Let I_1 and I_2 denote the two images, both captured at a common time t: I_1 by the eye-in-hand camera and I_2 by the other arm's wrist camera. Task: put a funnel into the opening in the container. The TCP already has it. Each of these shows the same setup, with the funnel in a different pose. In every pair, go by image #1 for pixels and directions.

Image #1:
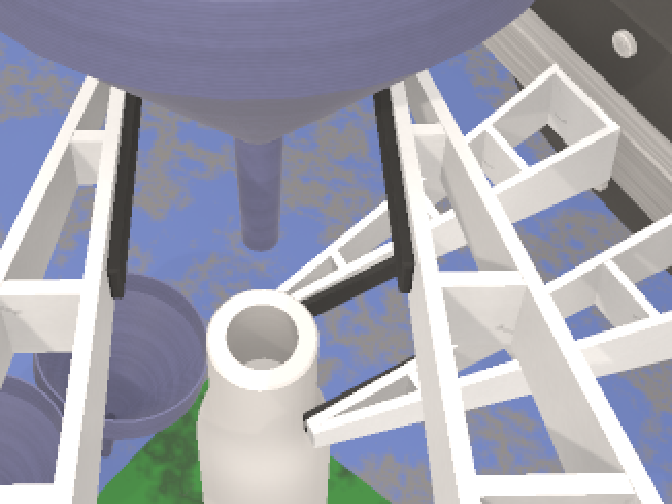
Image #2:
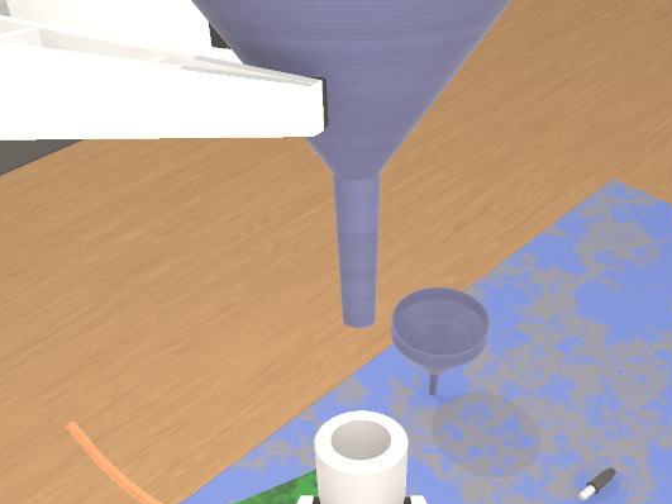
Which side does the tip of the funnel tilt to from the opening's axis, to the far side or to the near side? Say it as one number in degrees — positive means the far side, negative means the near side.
0
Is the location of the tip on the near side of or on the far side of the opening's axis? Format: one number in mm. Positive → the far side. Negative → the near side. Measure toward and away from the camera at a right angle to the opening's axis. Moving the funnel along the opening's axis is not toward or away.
0.0
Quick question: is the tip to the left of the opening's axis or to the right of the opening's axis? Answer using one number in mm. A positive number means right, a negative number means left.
0.0
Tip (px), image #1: (260, 235)

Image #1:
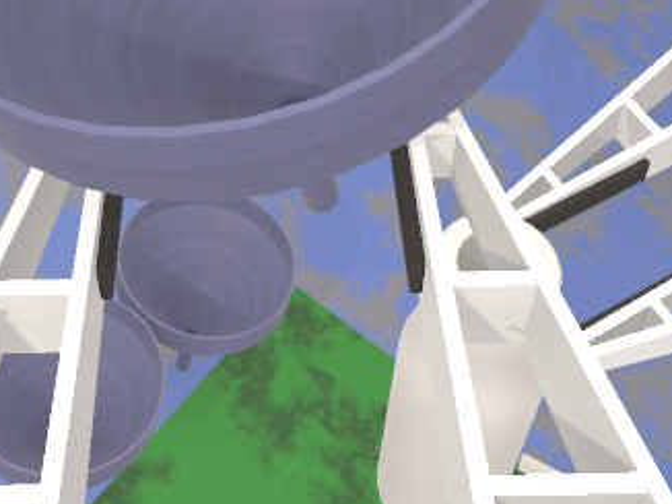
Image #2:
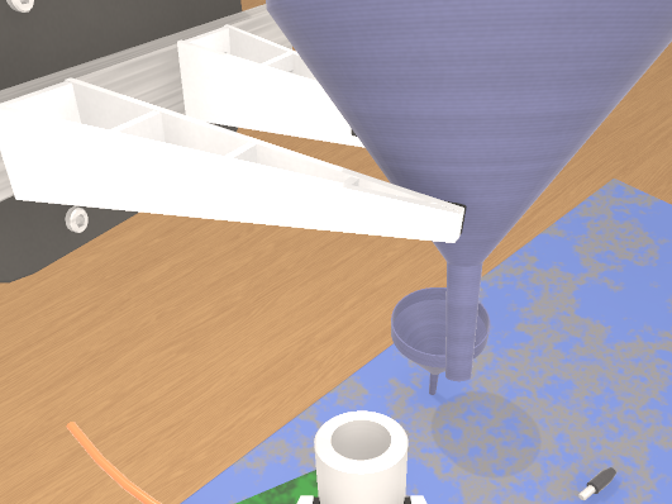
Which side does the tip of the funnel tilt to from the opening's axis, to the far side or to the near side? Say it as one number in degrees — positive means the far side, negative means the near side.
8
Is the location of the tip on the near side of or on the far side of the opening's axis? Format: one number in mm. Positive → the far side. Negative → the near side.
4.2
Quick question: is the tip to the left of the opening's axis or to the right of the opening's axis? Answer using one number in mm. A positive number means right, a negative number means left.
-24.8
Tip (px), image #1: (320, 196)

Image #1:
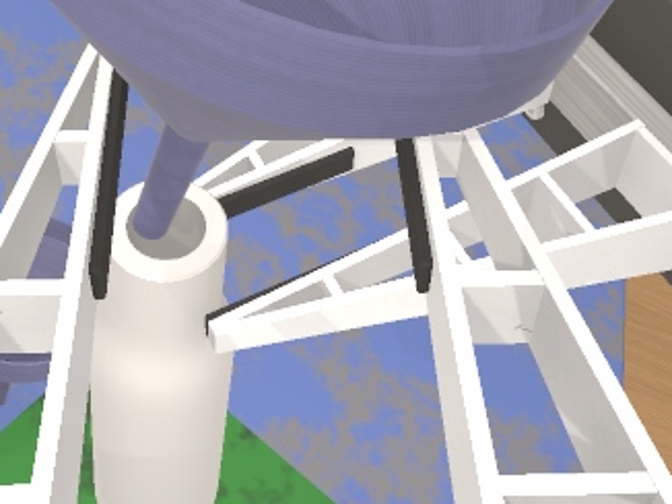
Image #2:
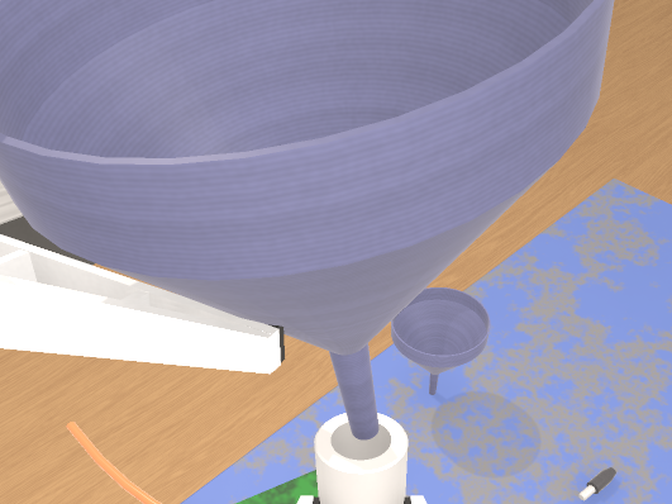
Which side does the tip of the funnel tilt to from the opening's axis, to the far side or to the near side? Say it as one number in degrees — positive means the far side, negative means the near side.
2
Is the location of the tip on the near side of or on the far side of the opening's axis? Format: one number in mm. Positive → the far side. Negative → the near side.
-0.1
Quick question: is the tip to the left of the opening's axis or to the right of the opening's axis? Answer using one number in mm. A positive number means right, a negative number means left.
-2.1
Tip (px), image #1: (150, 223)

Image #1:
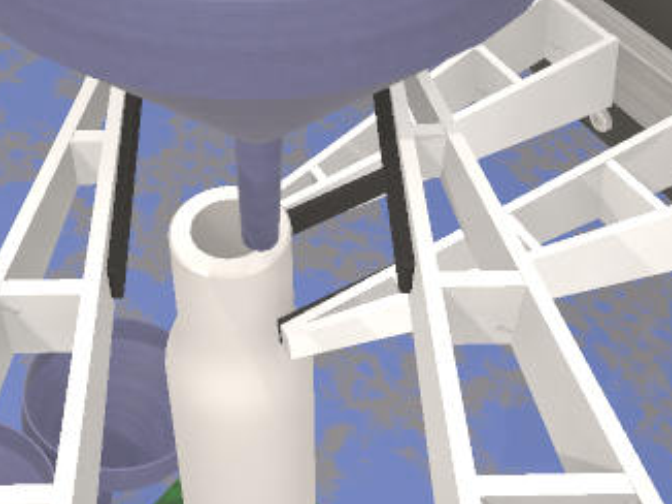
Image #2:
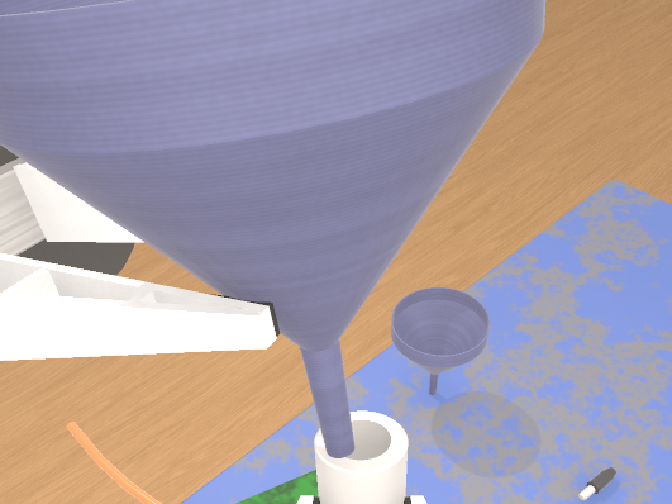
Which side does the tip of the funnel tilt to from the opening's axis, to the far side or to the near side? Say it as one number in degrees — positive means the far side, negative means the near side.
7
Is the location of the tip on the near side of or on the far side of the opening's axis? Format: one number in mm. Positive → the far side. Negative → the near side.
-2.2
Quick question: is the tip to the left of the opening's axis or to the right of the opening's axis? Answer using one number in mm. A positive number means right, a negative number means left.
4.1
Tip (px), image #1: (260, 235)

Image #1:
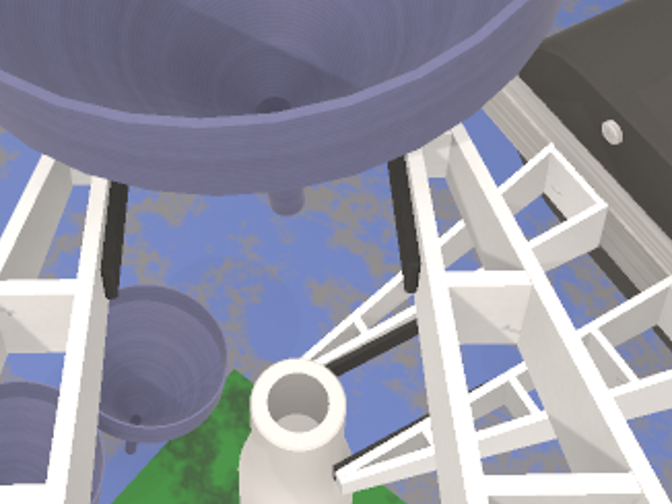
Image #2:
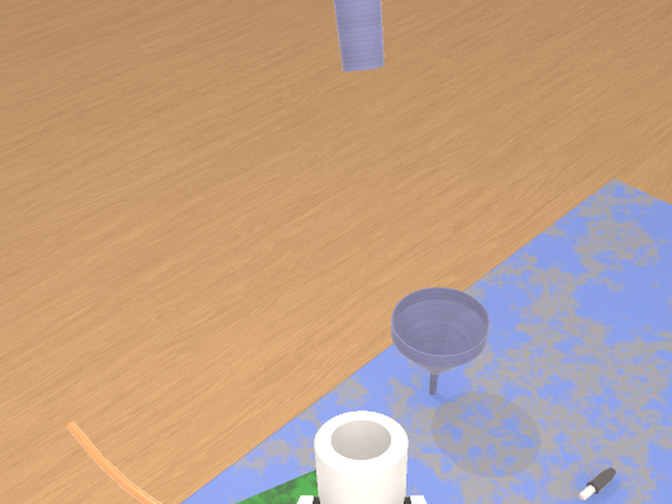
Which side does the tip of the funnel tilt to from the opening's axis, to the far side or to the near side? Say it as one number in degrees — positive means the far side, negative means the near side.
8
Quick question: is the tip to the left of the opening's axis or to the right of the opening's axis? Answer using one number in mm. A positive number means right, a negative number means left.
-2.3
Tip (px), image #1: (286, 199)

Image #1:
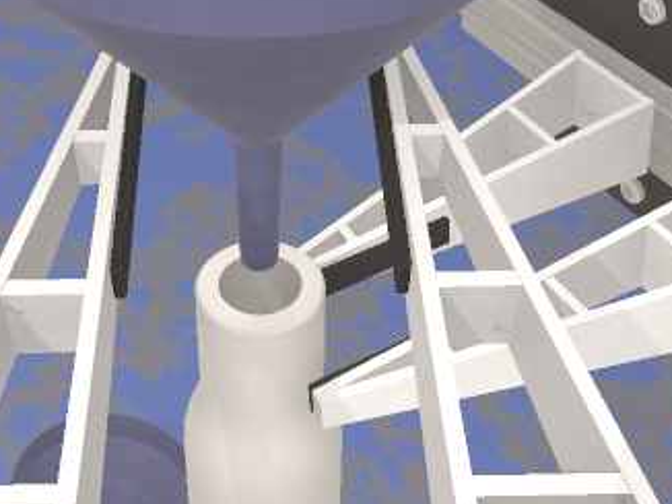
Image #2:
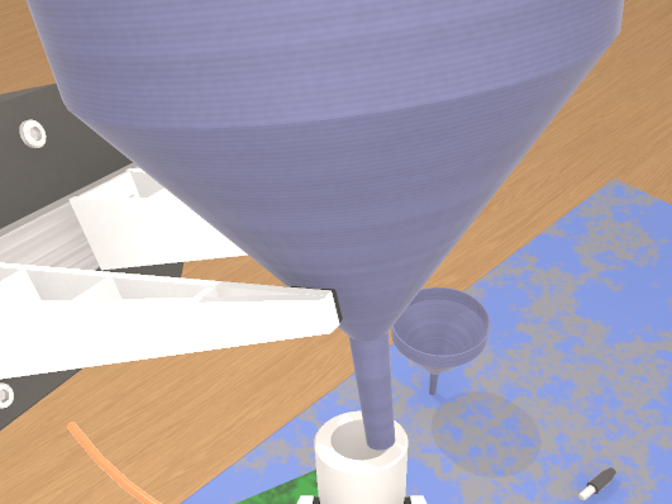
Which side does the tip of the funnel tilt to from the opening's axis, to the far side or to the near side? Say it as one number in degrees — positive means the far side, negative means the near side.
6
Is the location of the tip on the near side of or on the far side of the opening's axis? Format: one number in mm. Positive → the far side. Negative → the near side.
3.9
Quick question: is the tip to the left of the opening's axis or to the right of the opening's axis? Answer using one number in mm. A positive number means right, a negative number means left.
0.0
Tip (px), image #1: (259, 256)
